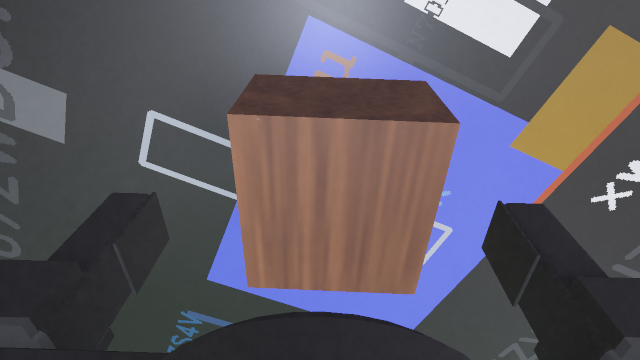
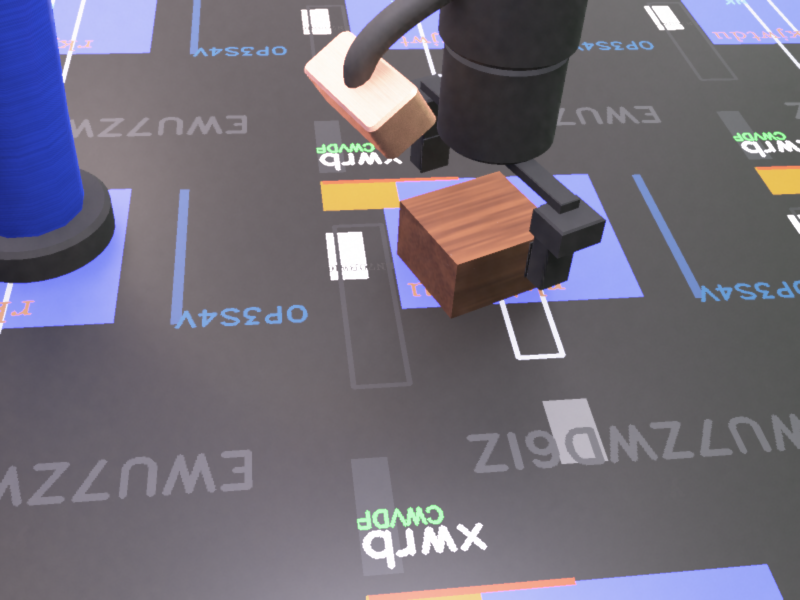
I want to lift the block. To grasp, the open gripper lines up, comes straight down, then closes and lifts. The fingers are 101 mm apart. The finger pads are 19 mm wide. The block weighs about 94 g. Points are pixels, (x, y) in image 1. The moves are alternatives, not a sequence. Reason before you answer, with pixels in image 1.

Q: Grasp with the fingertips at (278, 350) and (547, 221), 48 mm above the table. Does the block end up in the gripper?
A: Way in: clear.
Between the pads: nothing. They close 9 mm short of it.
Answer: No.

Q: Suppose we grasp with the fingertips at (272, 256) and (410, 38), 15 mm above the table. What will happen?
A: Way in: clear.
The fingers overlap it by 23 mm from their tips.
Width at the pads: 81 mm
Once gripped, the pads press on it about 10° from head-on.
Weight: about 94 g
Center of mass: (335, 185), 6 mm horizontally from the middle of where it's gripped
The pads can hold that.
Answer: It's held firmly, and lifts cleanly.

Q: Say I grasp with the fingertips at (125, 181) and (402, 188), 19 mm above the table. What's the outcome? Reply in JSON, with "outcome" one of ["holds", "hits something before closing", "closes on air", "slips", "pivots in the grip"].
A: Way in: a finger hits the block at (439, 201).
Answer: {"outcome": "hits something before closing"}

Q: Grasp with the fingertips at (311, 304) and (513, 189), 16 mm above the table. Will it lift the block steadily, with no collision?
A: Way in: clear.
The fingers overlap it by 23 mm from their tips.
They meet a corner or a slope.
That's too steep for friction to hold.
Answer: No.

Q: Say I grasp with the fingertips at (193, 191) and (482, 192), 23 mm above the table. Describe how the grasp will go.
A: Way in: clear.
The fingers overlap it by 15 mm from their tips.
Width at the pads: 61 mm
Once gripped, the pads press on it head-on.
Weight: about 94 g
Center of mass: (335, 185), 0 mm horizontally from the middle of where it's gripped
The pads can hold that.
Answer: It's held firmly, and lifts cleanly.
